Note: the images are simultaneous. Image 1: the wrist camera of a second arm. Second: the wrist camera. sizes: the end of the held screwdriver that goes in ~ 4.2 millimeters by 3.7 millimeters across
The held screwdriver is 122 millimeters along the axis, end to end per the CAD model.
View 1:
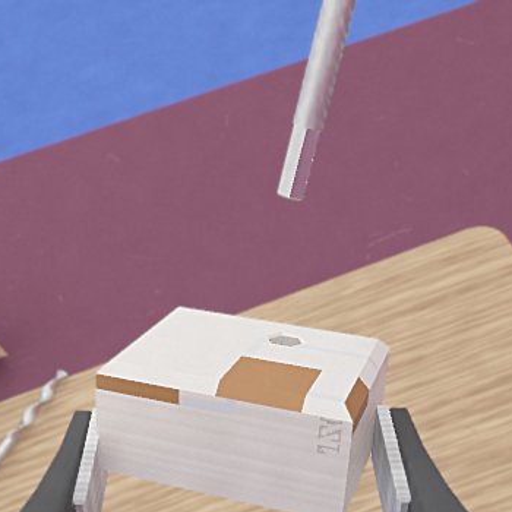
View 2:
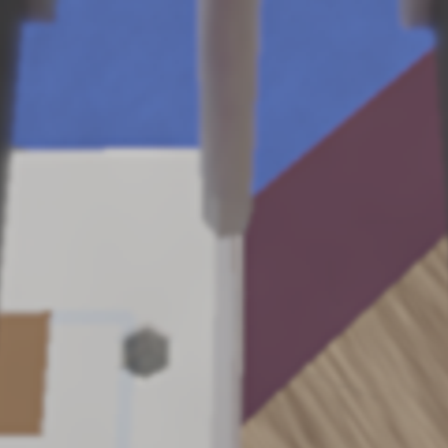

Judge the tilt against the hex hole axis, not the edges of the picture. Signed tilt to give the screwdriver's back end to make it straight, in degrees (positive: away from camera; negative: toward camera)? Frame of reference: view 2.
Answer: +10°
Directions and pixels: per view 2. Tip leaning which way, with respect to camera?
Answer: Away from the camera.
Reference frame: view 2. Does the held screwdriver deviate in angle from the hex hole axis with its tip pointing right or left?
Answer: left
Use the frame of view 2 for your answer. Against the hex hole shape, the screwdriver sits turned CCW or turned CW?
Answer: CW
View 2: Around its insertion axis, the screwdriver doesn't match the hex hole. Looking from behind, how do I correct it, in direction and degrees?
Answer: Counter-clockwise by 19°
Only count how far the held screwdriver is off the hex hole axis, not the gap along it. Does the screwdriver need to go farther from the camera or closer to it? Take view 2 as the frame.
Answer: Closer to the camera, by 1.6 mm.
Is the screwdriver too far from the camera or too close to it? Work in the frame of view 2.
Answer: Too far from the camera, by 1.6 mm.
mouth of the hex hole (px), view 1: x=285, y=339
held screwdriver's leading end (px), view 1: x=289, y=196
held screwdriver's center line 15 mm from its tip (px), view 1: x=316, y=90
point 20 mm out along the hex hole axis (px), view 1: x=296, y=200
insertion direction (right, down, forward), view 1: [-0.04, 0.92, 0.40]
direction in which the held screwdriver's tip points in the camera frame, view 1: [-0.21, 0.90, 0.38]
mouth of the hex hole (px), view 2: x=145, y=351
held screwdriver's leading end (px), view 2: x=226, y=216
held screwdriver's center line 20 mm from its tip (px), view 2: x=227, y=129
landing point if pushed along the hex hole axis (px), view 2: x=239, y=317
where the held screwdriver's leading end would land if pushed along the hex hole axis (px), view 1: x=280, y=318
